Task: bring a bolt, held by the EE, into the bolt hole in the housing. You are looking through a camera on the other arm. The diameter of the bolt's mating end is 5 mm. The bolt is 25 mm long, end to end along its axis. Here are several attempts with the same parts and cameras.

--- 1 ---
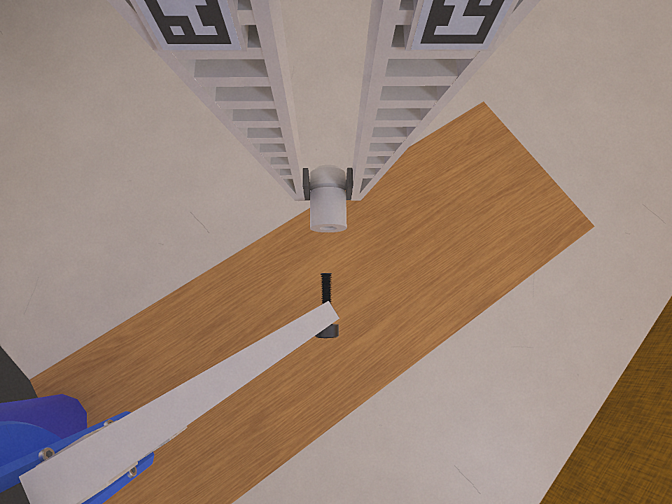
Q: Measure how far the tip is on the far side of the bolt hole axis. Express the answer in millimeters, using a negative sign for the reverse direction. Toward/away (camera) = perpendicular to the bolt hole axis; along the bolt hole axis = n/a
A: 0.7

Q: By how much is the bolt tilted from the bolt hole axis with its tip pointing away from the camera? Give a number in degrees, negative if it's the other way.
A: -3

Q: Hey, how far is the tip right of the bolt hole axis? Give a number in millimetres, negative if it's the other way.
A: -1.1
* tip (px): [326, 273]
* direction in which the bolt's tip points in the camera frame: [-0.01, -0.99, 0.13]

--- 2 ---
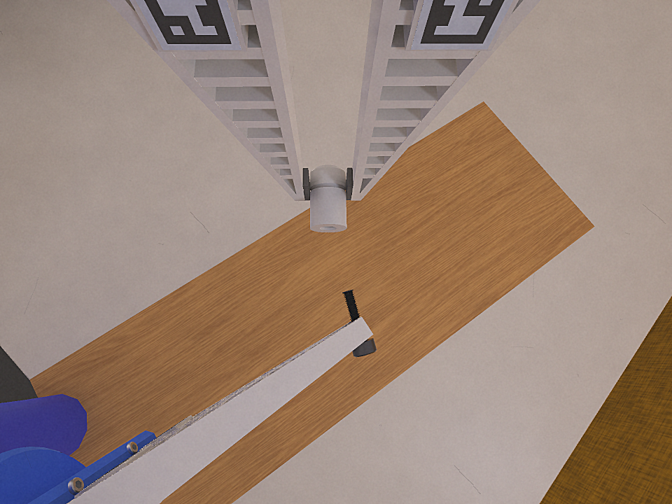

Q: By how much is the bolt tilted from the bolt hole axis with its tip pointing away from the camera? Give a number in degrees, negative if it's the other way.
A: -1

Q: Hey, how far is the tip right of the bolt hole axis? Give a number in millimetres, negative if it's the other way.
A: 7.5
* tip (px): [347, 290]
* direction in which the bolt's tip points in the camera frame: [-0.27, -0.95, 0.17]

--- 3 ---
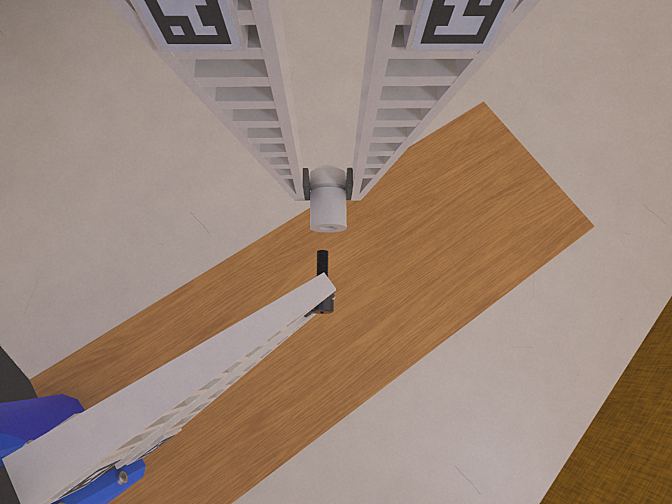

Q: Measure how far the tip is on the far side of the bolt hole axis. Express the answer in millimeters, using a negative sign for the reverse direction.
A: 2.8

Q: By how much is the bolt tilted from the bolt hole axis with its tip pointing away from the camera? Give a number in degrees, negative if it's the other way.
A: 7

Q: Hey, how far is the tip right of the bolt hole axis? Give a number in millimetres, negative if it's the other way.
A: -2.4
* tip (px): [322, 251]
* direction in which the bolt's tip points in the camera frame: [0.00, -0.95, 0.30]

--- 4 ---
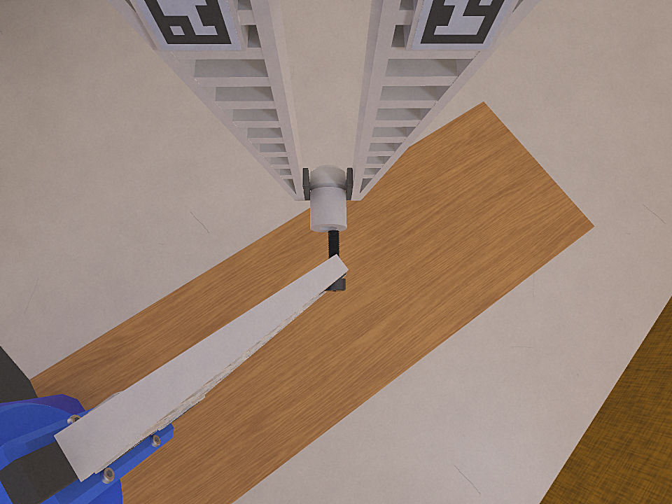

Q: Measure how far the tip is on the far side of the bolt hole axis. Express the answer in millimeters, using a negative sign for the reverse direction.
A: 4.6

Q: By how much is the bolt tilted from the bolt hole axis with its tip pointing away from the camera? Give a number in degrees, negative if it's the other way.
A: 0

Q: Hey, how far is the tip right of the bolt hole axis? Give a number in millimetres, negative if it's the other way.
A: 2.2
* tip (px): [333, 231]
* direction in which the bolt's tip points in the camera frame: [-0.01, -0.98, 0.18]

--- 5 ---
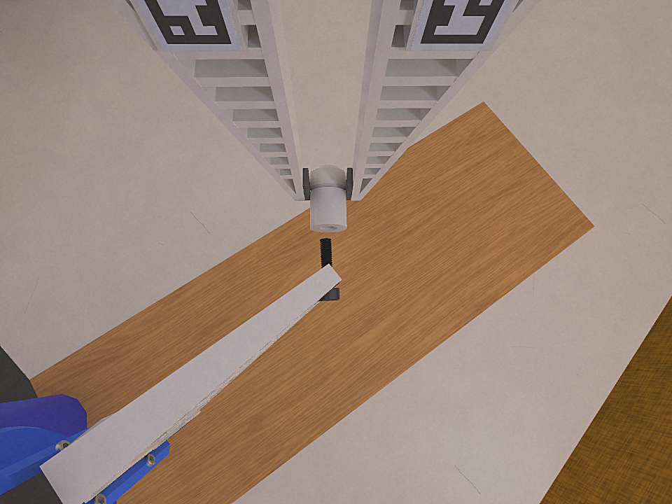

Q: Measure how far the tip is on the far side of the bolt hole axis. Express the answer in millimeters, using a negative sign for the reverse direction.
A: 1.2

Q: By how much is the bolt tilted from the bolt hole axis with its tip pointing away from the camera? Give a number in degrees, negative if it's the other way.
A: 0

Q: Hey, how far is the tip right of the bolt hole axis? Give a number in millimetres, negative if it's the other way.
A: -1.2
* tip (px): [325, 239]
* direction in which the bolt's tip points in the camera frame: [-0.05, -0.98, 0.17]

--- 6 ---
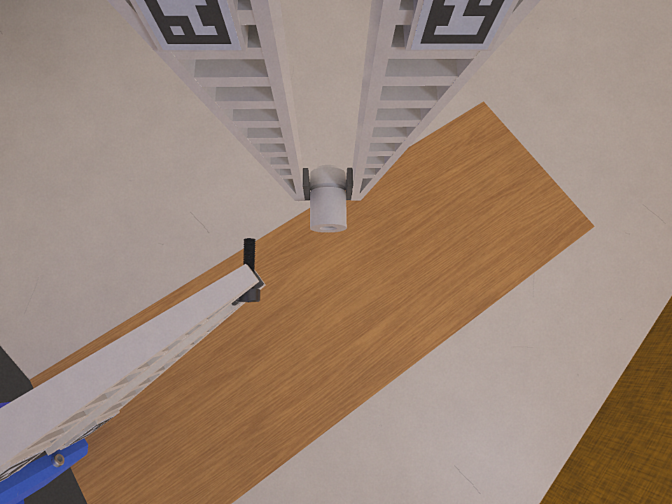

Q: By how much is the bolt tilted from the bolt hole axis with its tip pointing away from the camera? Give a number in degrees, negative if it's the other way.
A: 0

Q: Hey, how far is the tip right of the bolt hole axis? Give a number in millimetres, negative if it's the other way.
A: -32.0
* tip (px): [249, 239]
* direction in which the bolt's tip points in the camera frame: [-0.01, -0.98, 0.18]

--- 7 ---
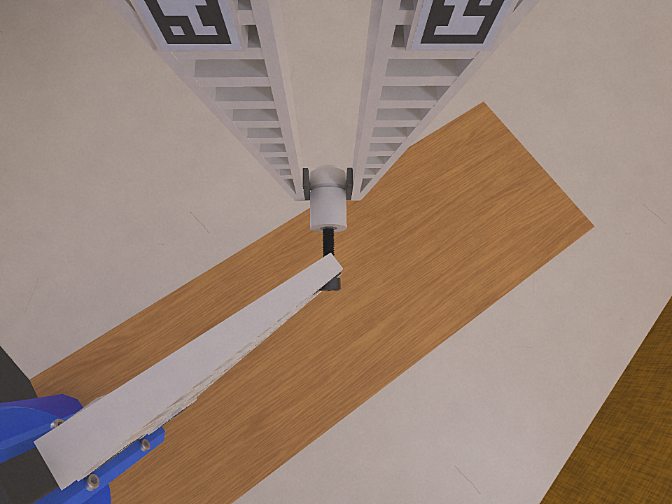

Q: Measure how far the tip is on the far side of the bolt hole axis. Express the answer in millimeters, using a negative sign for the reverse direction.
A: 0.0

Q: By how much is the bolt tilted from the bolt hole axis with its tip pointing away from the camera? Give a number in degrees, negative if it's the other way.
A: 0

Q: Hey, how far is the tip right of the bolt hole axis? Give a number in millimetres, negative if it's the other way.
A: 0.0
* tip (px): [328, 229]
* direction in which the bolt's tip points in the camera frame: [-0.01, -0.98, 0.18]

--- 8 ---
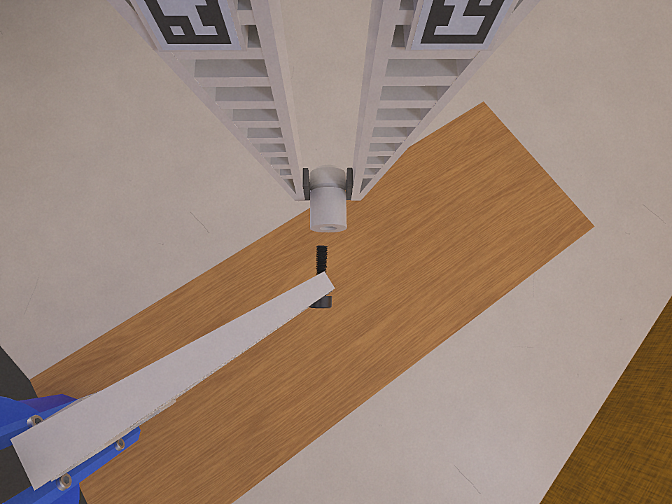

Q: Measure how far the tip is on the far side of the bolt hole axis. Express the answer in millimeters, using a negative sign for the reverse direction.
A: 1.7

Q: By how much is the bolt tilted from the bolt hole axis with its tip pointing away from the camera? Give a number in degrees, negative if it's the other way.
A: -3

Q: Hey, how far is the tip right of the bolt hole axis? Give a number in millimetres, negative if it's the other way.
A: -2.7
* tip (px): [322, 246]
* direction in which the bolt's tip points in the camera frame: [0.03, -0.99, 0.12]
